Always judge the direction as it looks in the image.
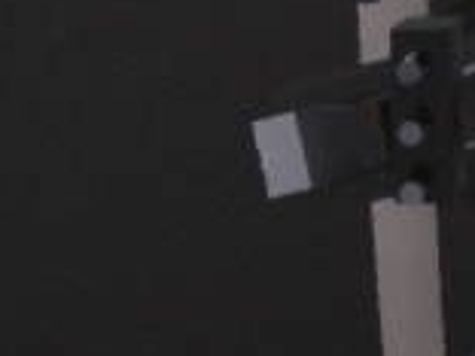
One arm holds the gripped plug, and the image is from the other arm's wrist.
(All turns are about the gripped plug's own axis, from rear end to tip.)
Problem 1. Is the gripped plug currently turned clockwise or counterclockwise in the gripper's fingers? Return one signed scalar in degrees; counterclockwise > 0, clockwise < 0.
-14
